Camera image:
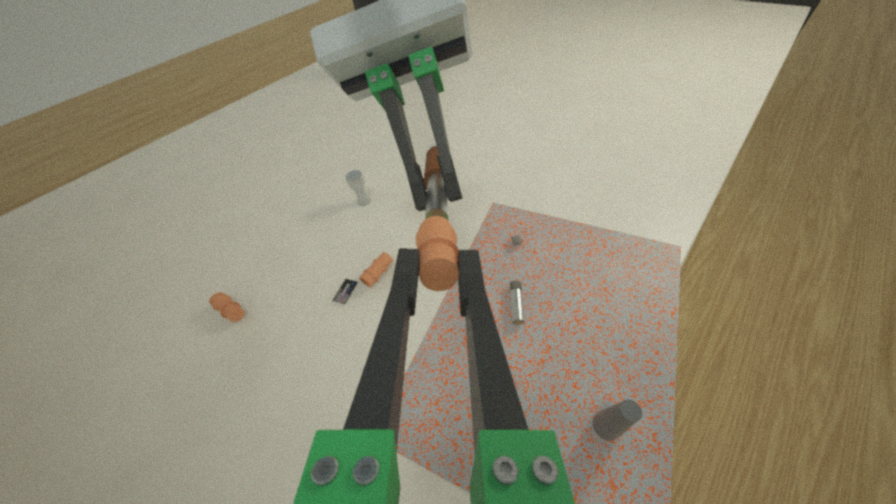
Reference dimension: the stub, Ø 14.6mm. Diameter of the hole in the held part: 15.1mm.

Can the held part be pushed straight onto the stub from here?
Not yet. Tilt the held part's tail end 2 deg left and 5 deg to the far side, pivoting on its leading end. Shift the held part 0.6 mm right and 2.3 mm to the far side. Then slide it straight on.

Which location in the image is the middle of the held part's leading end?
(435, 231)

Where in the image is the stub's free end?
(436, 219)

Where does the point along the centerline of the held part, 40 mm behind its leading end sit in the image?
(438, 269)

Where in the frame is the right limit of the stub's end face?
(448, 219)

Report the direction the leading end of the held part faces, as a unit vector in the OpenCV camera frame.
[-0.07, -0.48, 0.88]

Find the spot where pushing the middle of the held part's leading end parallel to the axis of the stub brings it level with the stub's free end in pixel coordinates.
(435, 215)

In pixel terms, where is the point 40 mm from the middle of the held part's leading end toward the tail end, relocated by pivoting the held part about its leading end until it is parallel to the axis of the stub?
(435, 274)
